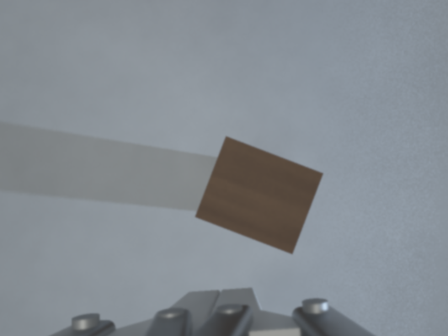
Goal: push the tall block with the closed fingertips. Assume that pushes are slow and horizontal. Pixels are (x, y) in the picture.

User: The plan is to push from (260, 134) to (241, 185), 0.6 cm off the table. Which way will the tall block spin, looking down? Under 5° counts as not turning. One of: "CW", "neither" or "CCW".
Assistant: CCW
